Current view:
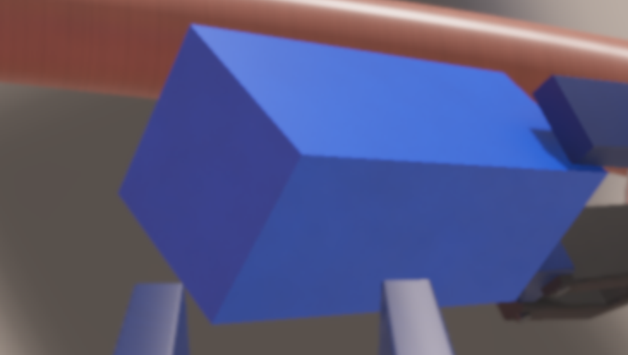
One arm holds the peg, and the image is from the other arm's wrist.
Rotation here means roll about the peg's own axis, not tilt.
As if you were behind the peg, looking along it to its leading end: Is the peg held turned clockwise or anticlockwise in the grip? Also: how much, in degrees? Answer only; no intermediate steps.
clockwise, 16°

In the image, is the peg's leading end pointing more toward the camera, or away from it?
toward
